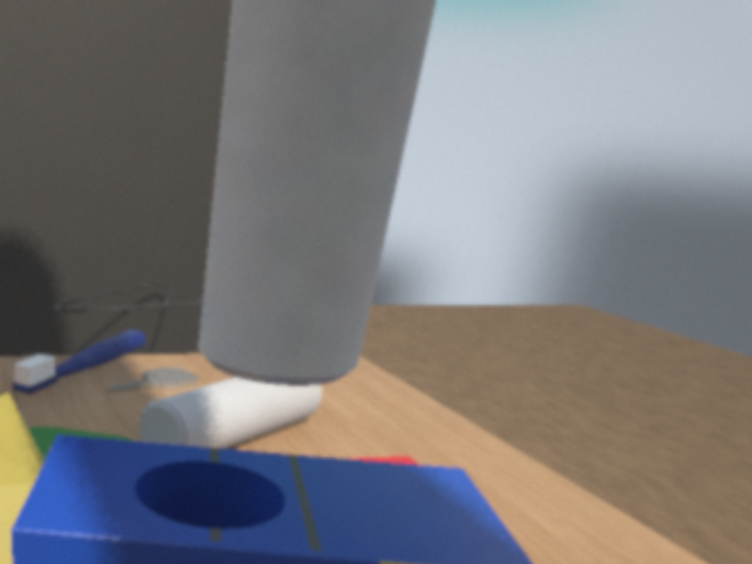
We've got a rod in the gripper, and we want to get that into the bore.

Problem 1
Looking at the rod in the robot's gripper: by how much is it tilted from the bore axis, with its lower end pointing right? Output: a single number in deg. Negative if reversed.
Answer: 0

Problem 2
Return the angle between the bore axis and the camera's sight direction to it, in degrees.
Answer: 64 deg

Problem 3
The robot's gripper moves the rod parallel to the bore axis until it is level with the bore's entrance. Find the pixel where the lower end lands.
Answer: (256, 488)

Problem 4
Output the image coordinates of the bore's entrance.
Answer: (209, 491)

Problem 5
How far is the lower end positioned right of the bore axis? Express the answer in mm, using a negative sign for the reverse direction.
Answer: 9

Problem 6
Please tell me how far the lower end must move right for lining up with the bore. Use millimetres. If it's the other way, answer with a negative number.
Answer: -9

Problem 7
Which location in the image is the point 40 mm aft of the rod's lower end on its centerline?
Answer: (317, 92)

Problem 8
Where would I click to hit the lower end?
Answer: (275, 364)

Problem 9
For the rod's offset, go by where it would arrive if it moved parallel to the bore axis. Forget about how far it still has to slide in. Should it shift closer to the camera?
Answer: Yes

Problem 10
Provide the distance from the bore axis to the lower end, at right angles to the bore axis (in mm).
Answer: 10 mm
